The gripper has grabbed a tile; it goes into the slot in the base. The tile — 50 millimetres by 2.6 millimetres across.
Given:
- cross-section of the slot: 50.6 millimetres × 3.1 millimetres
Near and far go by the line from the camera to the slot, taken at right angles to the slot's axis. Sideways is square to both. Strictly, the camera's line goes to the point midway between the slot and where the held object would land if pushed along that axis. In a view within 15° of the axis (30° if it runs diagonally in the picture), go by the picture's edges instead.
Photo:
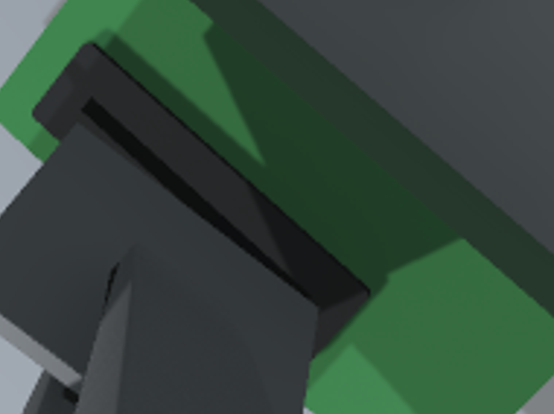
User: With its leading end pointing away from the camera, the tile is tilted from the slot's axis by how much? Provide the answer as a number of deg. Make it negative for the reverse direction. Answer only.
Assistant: +2.1
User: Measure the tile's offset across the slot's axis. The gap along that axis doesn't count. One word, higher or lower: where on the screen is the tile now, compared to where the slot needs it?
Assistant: lower
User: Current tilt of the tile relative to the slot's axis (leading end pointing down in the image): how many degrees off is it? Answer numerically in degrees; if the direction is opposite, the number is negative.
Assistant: -14.4
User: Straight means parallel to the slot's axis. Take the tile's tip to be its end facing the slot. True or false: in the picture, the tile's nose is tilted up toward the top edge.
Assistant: True
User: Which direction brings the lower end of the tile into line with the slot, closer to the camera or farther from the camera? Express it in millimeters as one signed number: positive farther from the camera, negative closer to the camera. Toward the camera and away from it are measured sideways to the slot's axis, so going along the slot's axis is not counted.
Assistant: +0.8
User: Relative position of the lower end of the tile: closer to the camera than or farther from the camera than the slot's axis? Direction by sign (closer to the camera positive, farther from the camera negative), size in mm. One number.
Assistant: +0.8
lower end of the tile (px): [194, 221]
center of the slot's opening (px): [193, 201]
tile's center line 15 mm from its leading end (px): [179, 255]
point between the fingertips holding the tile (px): [146, 315]
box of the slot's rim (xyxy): [80, 96, 312, 309]
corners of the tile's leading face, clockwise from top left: [77, 121], [319, 307], [309, 318], [68, 133]
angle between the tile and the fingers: 7.8°
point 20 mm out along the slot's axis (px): [155, 218]
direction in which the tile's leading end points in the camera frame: [0.17, -0.30, 0.94]
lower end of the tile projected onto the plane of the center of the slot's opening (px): [205, 215]
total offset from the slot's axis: 3.1 mm
